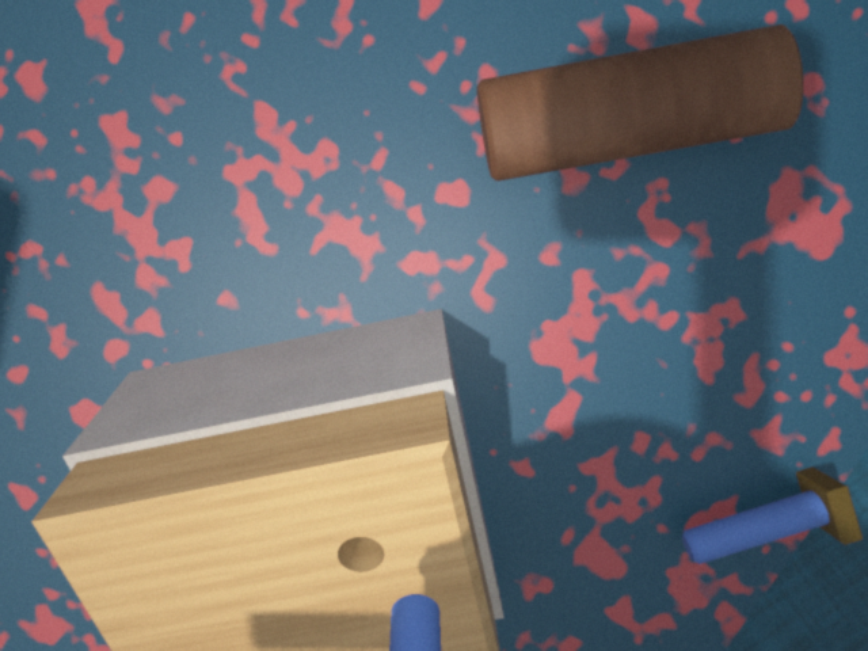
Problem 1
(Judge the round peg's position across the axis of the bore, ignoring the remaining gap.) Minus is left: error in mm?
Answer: 9.7 mm
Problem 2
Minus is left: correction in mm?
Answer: -9.7 mm
